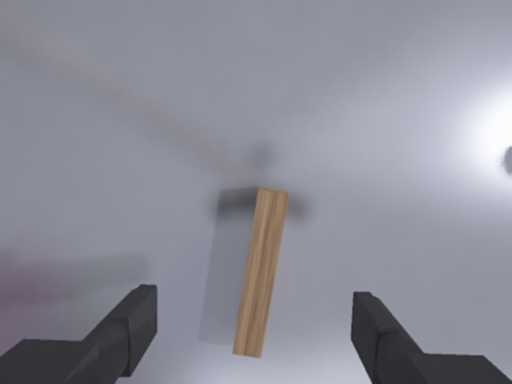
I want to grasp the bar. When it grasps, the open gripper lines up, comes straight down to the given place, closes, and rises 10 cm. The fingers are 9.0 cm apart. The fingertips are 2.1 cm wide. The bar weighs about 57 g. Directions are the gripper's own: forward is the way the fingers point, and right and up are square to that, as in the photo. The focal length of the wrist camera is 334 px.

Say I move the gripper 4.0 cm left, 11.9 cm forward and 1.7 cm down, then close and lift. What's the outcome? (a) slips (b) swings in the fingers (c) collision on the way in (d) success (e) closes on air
c

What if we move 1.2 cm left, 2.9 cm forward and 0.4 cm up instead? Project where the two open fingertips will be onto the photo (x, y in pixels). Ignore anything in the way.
[153, 277] and [316, 282]
